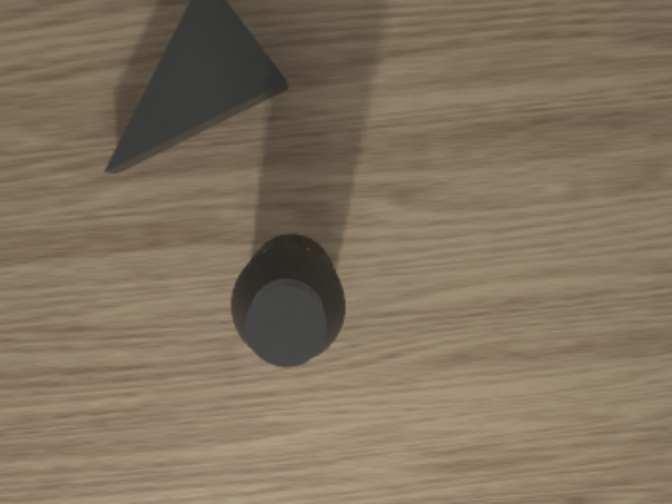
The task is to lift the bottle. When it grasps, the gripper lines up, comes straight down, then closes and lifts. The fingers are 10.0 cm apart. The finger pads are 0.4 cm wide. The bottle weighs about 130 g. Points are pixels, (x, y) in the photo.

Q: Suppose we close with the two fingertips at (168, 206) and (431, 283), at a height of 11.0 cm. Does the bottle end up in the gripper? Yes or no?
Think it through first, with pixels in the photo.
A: Way in: clear.
Between the pads: nothing. They close 0.9 cm to the side of it.
Answer: No
